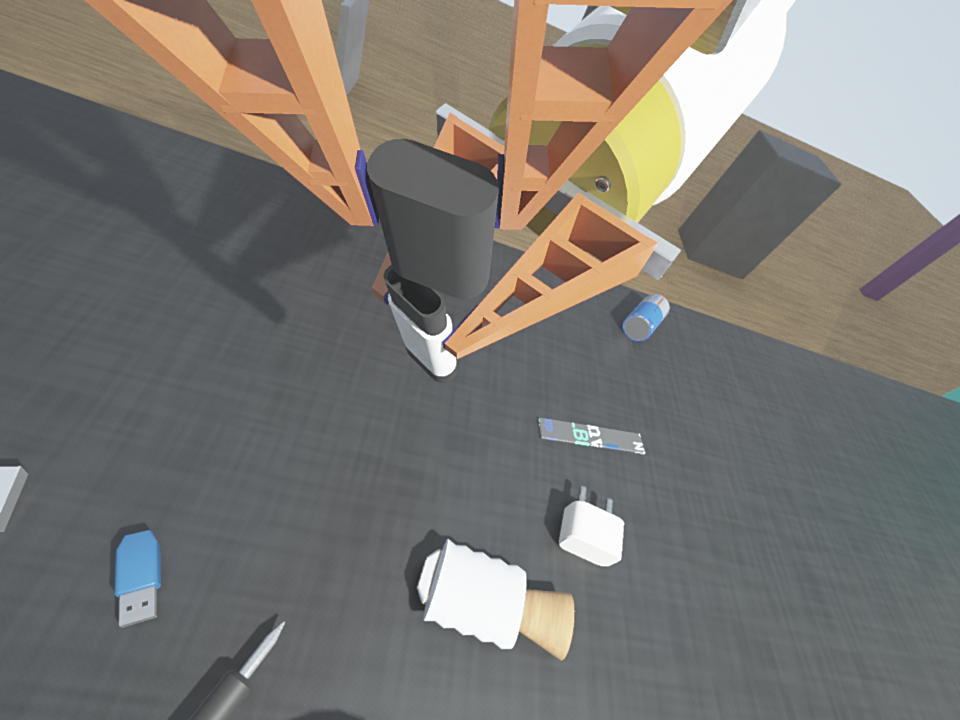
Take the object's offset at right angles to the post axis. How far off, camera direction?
2.1 mm too close to the camera.
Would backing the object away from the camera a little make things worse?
No
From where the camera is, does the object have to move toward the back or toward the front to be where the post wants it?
back
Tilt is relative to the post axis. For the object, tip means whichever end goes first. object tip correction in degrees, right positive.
1.7
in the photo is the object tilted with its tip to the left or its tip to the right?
left
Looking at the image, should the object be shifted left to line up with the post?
Yes
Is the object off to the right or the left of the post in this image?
The right
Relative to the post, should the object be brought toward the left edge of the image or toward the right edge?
It should be brought toward the left edge.
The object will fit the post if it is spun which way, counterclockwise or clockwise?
clockwise
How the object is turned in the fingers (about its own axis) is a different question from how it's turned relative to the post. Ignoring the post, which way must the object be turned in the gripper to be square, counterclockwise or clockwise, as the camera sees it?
It must be turned counterclockwise in the gripper.
